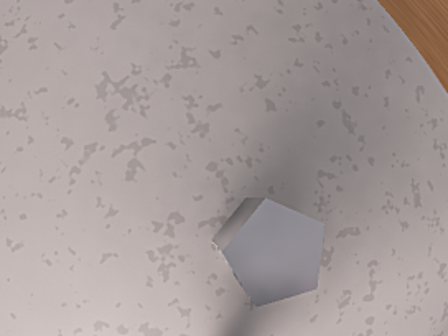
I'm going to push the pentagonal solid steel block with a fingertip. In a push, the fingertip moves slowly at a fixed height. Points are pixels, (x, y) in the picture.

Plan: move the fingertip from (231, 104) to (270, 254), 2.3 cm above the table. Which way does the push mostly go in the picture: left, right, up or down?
down

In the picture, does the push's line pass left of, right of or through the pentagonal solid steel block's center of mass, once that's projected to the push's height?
Through it

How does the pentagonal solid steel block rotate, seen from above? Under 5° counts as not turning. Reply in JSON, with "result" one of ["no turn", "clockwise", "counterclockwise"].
{"result": "no turn"}
